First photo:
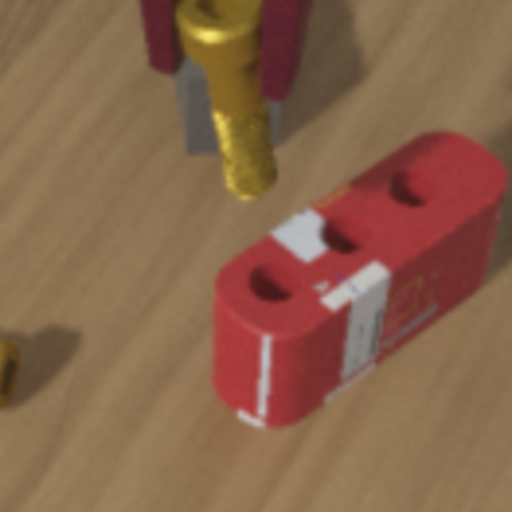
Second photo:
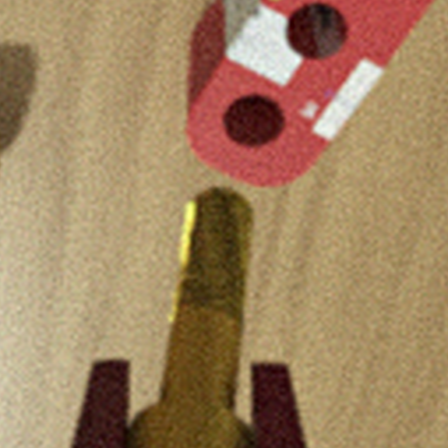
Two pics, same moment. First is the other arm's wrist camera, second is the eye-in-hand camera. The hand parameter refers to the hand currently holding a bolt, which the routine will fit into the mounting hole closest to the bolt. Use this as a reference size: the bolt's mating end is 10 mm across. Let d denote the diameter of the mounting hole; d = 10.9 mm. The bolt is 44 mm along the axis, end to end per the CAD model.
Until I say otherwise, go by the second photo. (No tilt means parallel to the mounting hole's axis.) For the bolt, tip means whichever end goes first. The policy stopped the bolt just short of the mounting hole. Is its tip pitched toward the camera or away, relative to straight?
Its tip is pitched toward the camera.
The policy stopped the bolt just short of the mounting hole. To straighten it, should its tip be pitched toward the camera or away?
Its tip should be pitched away from the camera.
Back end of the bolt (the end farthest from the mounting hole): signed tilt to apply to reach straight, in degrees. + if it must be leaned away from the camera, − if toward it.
-9°
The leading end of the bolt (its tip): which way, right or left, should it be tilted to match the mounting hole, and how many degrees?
Left, 7°
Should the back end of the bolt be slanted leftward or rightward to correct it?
It should be slanted rightward.
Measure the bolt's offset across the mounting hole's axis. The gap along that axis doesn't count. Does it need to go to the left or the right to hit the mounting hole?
right
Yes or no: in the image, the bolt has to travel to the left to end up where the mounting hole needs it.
No
